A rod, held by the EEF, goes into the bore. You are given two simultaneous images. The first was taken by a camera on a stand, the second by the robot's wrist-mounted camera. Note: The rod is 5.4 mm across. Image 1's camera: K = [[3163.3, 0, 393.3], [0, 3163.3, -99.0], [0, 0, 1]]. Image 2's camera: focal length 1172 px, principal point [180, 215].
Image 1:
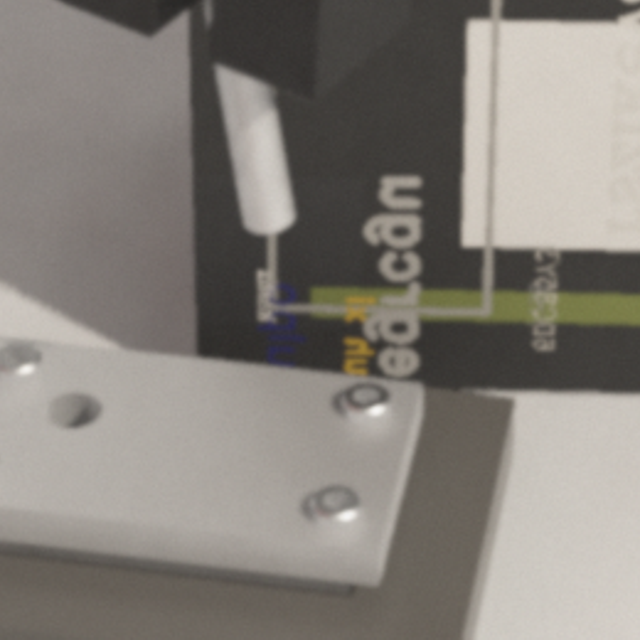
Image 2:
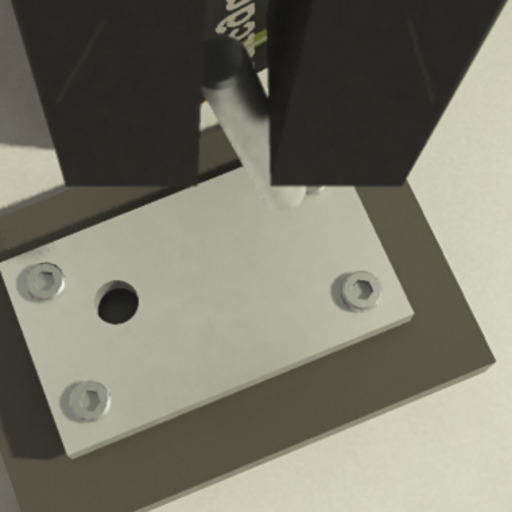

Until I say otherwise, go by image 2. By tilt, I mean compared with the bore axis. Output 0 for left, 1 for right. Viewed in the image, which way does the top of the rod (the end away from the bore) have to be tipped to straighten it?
1

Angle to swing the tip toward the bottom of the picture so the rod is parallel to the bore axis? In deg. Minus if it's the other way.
-1

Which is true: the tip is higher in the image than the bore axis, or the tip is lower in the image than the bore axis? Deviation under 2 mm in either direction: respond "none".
Higher

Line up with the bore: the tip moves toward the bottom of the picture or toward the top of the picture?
Down
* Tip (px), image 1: [270, 223]
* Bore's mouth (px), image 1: [73, 410]
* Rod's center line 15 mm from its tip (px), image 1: [247, 96]
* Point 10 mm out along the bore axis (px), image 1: [69, 338]
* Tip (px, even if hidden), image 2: [283, 190]
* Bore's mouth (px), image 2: [116, 302]
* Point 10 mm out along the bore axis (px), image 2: [108, 284]
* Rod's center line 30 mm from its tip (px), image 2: [229, 82]
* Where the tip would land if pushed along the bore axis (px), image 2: [277, 259]
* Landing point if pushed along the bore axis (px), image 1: [272, 450]
